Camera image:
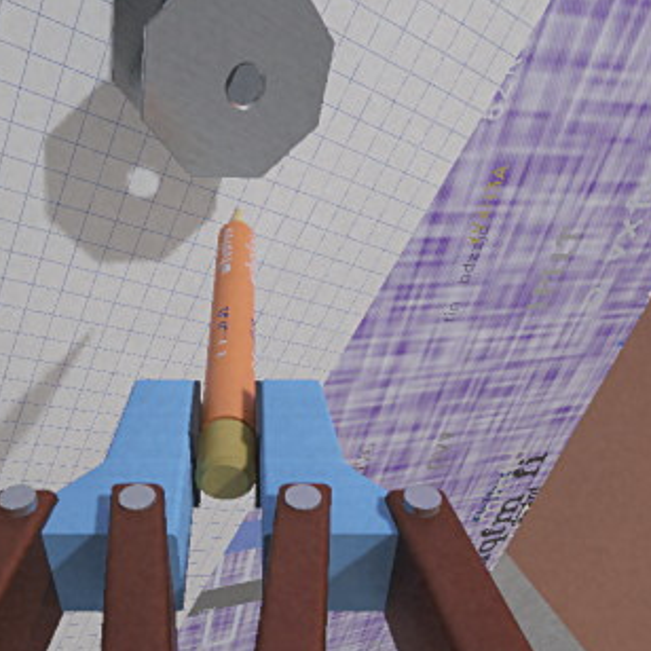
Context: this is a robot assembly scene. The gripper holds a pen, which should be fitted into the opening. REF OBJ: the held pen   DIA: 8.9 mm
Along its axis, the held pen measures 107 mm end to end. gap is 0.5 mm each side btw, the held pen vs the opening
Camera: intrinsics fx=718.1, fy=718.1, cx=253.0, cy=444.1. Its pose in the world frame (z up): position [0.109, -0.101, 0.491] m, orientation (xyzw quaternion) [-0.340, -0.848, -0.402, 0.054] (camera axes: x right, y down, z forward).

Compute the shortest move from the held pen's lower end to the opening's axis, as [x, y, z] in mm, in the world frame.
[-21.4, -15.5, 0.0]
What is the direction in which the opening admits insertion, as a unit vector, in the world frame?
[0.00, 0.00, -1.00]
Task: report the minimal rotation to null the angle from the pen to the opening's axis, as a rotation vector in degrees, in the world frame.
[-16, -15, 0]
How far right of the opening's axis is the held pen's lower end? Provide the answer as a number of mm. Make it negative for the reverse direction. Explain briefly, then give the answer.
Leading end at [237, 209], opening at [246, 86]
Gap along the axis ≈ 15.8 mm
Pushed straight in, it lands at [217, 185]
Its miss has a component of 30.7 px left
Scale that way ≈ 3.55 px/mm
Offset = 30.7 / 3.55 = 8.6 mm
Answer: -8.6
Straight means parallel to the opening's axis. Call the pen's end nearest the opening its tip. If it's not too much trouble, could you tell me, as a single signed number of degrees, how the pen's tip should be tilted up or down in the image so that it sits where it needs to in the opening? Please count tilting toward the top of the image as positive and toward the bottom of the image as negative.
+5°
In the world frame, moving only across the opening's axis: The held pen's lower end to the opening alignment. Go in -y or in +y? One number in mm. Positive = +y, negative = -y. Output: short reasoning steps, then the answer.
Move right ≈ 8.6 mm, along [-0.82, 0.57, 0.00]
Move down in the image ≈ -24.9 mm, along [0.57, 0.82, 0.00]
y: 8.6 × 0.57 + -24.9 × 0.82 = -15.5 mm
Answer: -15.5
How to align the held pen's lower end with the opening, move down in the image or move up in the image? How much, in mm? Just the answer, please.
up, 24.9 mm
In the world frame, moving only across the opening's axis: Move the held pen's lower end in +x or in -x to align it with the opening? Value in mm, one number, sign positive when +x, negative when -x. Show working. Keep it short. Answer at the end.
Move right ≈ 8.6 mm, along [-0.82, 0.57, 0.00]
Move down in the image ≈ -24.9 mm, along [0.57, 0.82, 0.00]
x: 8.6 × -0.82 + -24.9 × 0.57 = -21.2 mm
Answer: -21.2
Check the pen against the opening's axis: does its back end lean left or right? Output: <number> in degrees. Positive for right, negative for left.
-21
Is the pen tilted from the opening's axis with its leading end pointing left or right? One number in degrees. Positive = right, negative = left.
21
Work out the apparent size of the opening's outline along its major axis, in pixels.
42 px
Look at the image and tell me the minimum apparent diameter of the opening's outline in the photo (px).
35 px
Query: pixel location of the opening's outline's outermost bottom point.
[246, 106]
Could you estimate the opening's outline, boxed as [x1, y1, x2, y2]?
[228, 65, 263, 106]
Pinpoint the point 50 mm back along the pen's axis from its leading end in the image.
[233, 300]
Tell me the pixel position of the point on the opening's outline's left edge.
[228, 88]
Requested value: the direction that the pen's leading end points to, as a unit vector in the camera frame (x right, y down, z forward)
[0.00, -0.63, 0.78]
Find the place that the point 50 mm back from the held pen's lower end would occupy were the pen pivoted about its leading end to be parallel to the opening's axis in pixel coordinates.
[318, 308]
